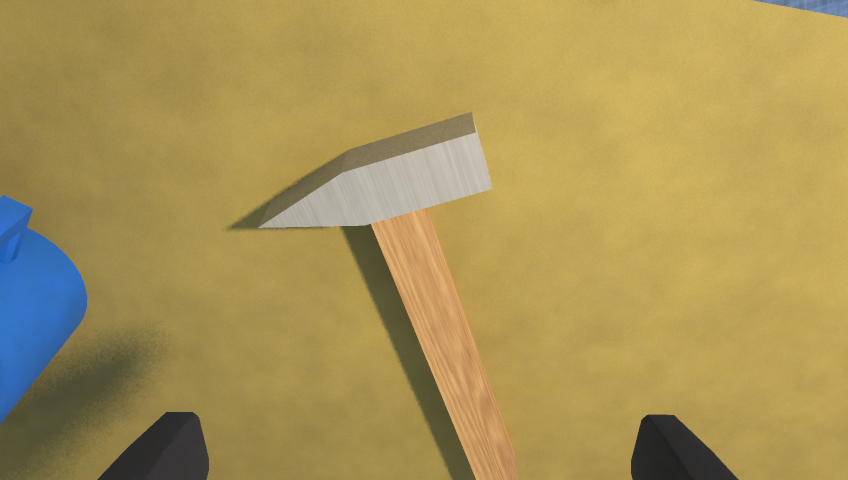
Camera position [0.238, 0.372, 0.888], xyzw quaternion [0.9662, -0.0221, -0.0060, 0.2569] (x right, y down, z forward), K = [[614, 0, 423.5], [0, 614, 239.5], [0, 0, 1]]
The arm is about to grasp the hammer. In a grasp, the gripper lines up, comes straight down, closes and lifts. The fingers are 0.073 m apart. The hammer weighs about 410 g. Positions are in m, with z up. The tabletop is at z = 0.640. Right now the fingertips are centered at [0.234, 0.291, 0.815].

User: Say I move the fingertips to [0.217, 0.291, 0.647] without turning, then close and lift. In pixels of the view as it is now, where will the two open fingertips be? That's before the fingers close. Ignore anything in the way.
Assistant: [291, 118] and [470, 120]

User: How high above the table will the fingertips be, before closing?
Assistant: 0.007 m

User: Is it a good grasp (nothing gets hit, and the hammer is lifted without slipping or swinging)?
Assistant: No

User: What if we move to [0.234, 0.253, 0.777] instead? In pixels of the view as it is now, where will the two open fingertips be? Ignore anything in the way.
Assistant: [284, 428] and [572, 430]

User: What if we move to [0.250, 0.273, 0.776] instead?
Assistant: [338, 361] and [645, 363]

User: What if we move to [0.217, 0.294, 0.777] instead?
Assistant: [177, 298] and [509, 300]
